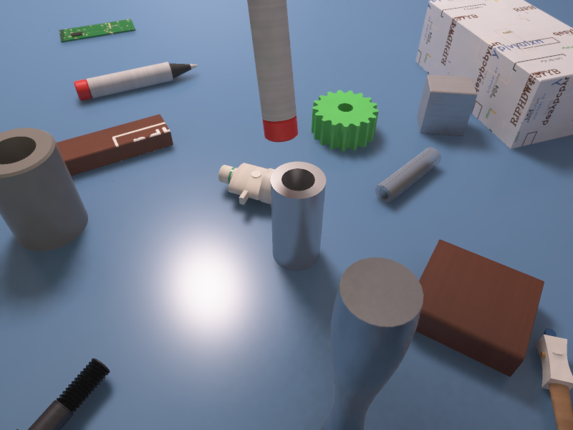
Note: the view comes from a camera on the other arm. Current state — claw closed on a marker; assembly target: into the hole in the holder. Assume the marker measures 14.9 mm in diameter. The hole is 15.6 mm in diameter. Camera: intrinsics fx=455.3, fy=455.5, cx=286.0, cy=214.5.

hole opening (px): [298, 179]
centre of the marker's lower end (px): [281, 136]
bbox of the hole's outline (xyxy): [281, 168, 314, 190]
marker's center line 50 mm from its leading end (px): [268, 14]
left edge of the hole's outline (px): [281, 179]
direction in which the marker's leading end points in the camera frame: [0.10, 0.86, 0.50]
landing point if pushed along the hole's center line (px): [281, 171]
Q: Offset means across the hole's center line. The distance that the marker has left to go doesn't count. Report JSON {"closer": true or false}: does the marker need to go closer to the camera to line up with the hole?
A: {"closer": true}
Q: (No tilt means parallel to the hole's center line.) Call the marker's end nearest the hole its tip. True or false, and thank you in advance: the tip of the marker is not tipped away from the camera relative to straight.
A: True
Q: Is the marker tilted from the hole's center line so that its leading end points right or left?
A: right
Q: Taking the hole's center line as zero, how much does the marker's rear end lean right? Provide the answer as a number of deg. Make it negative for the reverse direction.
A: -6
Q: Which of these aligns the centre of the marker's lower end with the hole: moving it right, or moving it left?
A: right
